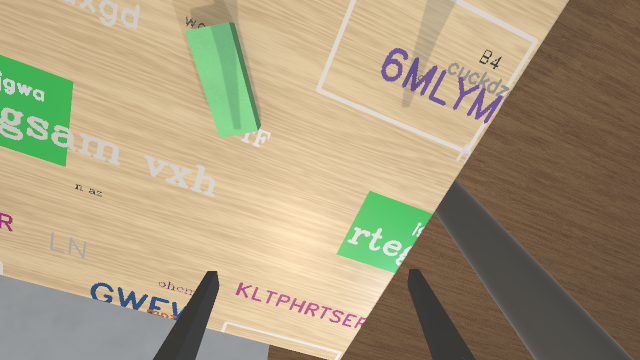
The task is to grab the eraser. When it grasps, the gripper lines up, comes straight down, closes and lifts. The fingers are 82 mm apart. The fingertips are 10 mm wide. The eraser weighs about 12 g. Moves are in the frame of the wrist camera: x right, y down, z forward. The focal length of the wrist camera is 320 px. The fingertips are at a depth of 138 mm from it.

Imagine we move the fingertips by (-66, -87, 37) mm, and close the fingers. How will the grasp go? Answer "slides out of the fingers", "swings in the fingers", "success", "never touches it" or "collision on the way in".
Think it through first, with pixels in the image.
Open fingertips: (118, 97) and (270, 97)
Their height above the table: 6 mm
Way in: clear.
The fingers overlap it by 6 mm from their tips.
Width at the pads: 23 mm
Once gripped, the pads press on it about 5° from head-on.
Weight: about 12 g
Center of mass: (226, 82), 8 mm horizontally from the middle of where it's gripped
The pads can hold that.
Answer: success

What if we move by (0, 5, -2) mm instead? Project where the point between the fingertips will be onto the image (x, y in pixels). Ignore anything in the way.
(313, 290)

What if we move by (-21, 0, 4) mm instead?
(267, 274)

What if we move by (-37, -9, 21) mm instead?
(240, 246)

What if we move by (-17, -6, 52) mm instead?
(287, 239)

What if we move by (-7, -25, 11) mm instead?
(298, 216)

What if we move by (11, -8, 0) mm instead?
(338, 258)

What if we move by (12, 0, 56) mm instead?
(334, 249)

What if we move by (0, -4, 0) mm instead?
(313, 268)
